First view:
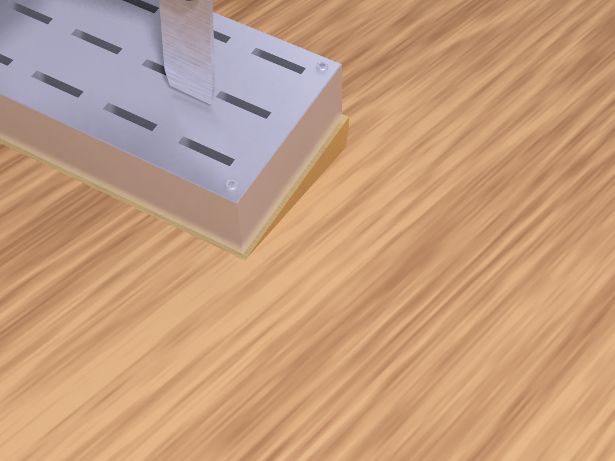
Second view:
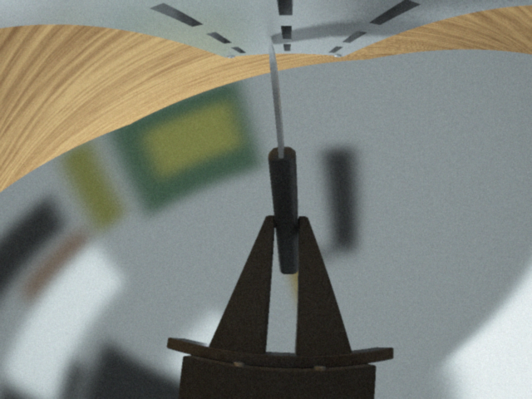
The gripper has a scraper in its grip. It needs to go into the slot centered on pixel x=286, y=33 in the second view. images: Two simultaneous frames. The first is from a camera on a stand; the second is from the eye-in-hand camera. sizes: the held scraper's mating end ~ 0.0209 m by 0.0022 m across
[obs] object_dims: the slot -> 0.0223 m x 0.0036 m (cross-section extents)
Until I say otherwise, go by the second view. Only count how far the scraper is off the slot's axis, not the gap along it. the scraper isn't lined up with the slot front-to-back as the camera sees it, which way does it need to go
forward, toward the camera
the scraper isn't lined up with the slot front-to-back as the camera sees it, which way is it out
back, away from the camera
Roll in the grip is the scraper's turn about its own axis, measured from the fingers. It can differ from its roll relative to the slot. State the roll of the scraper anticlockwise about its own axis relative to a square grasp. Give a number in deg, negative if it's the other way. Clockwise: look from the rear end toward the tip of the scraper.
-0.1
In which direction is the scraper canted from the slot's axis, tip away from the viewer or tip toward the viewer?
toward
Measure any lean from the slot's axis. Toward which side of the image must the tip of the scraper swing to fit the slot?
Right
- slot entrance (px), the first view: x=168, y=72
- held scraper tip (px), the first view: x=190, y=94
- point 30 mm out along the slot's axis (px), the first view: x=158, y=15
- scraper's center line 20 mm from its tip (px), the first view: x=188, y=55
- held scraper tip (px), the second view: x=271, y=46
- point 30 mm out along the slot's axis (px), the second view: x=288, y=107
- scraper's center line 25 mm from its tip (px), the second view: x=277, y=98
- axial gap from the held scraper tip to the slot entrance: 2.4 mm
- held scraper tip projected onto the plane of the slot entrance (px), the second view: x=271, y=41
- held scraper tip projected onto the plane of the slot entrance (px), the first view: x=191, y=98
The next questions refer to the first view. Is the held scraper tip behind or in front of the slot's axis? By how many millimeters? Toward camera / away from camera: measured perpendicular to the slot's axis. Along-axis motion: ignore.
14.9 mm in front
